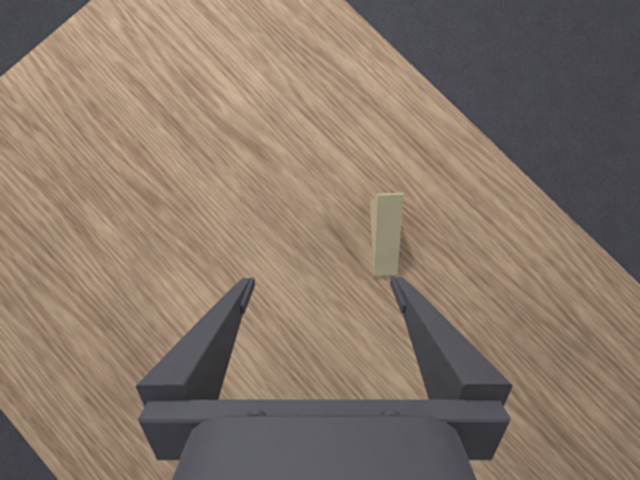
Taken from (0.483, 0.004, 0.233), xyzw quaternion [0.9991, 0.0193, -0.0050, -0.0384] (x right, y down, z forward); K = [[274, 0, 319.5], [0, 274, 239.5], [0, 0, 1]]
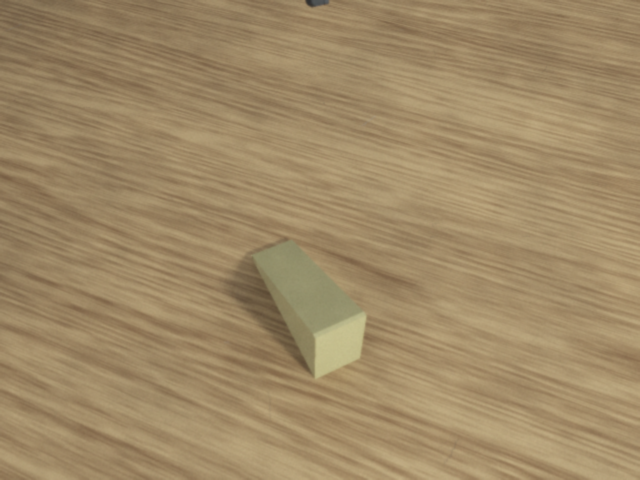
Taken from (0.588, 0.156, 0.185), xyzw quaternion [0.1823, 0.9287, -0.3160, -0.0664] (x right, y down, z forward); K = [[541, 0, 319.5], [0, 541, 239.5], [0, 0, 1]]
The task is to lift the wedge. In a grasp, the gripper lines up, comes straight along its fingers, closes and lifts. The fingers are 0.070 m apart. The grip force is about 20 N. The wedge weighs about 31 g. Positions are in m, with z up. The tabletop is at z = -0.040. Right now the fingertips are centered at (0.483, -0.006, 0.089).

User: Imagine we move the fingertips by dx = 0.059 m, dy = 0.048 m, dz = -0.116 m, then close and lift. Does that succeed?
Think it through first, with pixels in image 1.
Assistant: Open fingertips: (349, 223) and (422, 223)
Their height above the table: 0.014 m
Way in: clear.
The fingers overlap it by 0.013 m from their tips.
Width at the pads: 0.022 m
Once gripped, the pads press on it head-on.
Weight: about 31 g
Center of mass: (385, 226)
The pads can hold that.
Answer: Yes.

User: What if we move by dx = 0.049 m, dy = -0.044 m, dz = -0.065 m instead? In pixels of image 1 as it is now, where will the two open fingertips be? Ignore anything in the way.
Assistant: (339, 336) and (433, 336)

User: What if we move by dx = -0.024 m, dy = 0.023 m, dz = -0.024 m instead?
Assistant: (227, 238) and (341, 237)

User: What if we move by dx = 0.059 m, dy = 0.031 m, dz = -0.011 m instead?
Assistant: (367, 229) and (491, 228)

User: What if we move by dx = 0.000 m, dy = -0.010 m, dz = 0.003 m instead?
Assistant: (252, 301) and (391, 300)

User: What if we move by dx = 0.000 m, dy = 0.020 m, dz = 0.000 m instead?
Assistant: (257, 241) and (390, 241)

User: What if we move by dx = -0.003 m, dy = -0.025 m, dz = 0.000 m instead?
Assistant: (246, 330) and (382, 330)

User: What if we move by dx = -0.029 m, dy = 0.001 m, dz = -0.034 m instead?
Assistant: (223, 273) and (331, 272)

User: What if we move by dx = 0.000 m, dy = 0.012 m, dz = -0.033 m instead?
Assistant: (268, 259) and (377, 258)
